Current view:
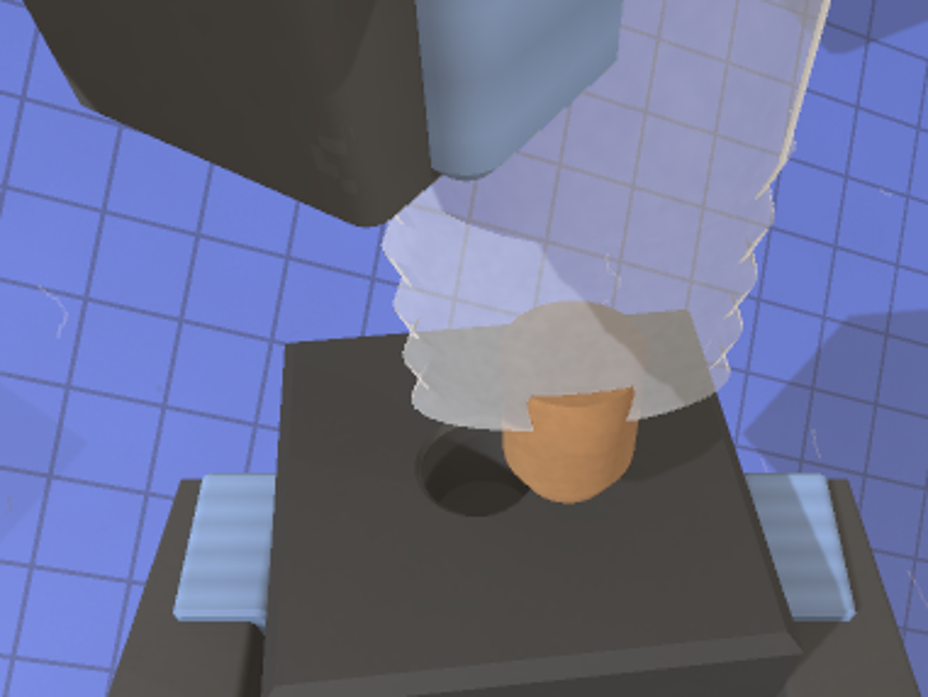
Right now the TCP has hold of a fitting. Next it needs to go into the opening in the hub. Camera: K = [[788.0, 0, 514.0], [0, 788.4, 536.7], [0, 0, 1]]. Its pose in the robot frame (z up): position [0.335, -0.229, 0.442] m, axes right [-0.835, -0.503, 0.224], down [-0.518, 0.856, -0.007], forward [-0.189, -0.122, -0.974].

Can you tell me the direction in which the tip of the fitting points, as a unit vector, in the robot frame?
[-0.46, 0.35, -0.82]
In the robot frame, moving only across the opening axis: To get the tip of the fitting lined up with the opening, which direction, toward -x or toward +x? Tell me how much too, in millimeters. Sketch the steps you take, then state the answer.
Move to the right ≈ -7.1 mm, along [-0.83, -0.51, 0.23]
Move away from the viewer ≈ 4.1 mm, along [0.33, -0.79, -0.52]
x: -7.1 × -0.83 + 4.1 × 0.33 = 7.2 mm
Answer: +x, 7.2 mm
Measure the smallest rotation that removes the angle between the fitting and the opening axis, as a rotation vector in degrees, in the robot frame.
[0, -1, 0]
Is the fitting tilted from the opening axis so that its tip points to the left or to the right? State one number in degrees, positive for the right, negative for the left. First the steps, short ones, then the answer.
Tip at (567, 466)
20 mm back along its center line: (579, 241)
If it were straight, that would be at (584, 242)
The difference has a component of 4.8 px to the left
At about 18.11 px/mm, that's 4.8 / 18.11 = 0.3 mm
Its back end leans asin(0.3 / 20) = 1° that way, so its tip points to the right
Answer: +1
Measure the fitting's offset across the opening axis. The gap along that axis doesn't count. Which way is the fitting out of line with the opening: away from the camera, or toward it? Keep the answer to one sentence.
It is out of line toward the camera.
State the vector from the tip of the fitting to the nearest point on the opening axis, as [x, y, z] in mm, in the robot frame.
[7.3, 0.3, -3.8]
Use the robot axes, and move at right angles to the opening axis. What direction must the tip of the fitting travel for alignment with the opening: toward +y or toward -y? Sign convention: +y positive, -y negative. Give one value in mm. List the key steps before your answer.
Move to the right ≈ -7.1 mm, along [-0.83, -0.51, 0.23]
Move away from the viewer ≈ 4.1 mm, along [0.33, -0.79, -0.52]
y: -7.1 × -0.51 + 4.1 × -0.79 = 0.4 mm
Answer: +0.4
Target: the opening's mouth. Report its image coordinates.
(478, 464)
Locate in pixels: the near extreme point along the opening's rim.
(477, 511)
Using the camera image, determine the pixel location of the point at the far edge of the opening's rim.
(480, 420)
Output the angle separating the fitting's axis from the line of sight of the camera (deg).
38°
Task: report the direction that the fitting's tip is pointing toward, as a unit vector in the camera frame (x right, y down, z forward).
[0.02, 0.55, 0.84]
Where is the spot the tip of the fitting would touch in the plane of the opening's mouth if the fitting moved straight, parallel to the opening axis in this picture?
(564, 503)
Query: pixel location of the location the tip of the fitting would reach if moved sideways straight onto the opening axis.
(475, 425)
